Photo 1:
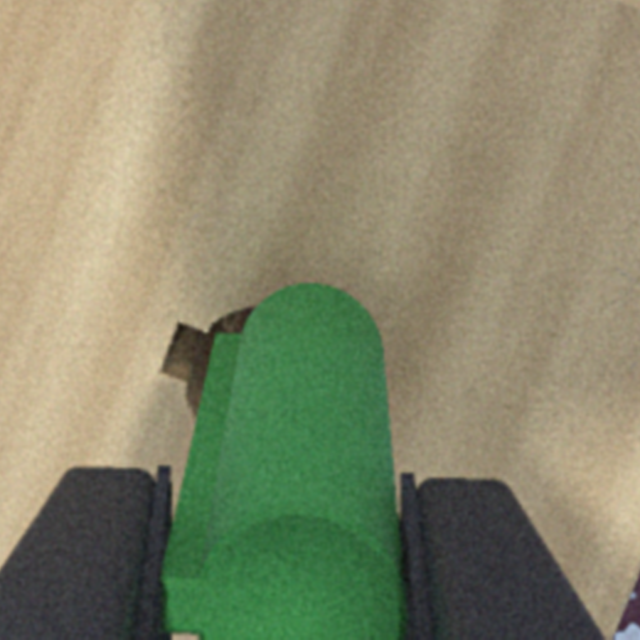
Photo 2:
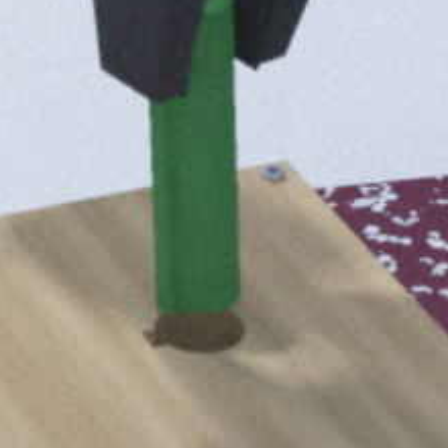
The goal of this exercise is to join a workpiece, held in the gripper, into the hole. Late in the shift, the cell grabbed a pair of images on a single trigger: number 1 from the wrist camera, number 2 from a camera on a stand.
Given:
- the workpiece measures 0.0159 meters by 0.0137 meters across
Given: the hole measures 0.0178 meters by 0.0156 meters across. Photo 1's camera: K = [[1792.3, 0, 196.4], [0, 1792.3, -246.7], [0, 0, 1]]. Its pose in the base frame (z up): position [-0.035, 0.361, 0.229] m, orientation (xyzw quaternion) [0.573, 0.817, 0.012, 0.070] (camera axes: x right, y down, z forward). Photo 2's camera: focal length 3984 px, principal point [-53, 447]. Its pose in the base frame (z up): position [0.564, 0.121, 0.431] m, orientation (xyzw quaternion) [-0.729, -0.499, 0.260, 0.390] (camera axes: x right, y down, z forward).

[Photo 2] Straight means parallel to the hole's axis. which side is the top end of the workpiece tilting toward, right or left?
left
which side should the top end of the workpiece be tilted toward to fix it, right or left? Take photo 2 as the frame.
right
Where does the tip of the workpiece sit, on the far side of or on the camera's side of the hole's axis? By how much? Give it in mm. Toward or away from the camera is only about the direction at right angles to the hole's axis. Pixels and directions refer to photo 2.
6.2 mm to the far side
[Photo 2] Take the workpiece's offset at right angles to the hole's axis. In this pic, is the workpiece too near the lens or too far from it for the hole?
Too far
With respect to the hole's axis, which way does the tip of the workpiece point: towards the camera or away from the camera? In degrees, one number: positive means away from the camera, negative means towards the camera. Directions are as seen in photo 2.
-6
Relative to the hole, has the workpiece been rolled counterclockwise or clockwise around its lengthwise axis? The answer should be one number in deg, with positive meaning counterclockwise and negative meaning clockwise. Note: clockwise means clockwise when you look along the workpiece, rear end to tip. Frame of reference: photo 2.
20
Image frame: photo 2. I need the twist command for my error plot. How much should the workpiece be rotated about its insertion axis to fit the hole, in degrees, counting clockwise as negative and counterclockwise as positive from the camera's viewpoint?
-20°
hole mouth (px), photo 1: [266, 385]
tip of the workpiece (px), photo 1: [311, 354]
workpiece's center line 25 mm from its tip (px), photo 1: [307, 447]
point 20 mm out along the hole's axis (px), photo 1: [251, 490]
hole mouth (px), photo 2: [200, 328]
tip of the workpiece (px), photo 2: [201, 298]
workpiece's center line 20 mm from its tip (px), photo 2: [197, 192]
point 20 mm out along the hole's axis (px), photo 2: [205, 228]
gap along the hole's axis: 2.3 mm
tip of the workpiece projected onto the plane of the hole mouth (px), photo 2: [200, 309]
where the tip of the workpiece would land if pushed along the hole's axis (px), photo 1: [312, 344]
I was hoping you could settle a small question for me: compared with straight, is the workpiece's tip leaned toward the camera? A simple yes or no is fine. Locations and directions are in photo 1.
No
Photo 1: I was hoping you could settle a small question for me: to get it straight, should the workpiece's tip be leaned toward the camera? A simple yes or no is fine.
Yes
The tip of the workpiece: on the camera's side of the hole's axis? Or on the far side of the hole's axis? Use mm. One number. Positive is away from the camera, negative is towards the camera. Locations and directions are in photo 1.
-4.8
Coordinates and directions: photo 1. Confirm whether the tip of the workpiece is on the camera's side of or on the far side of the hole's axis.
camera's side
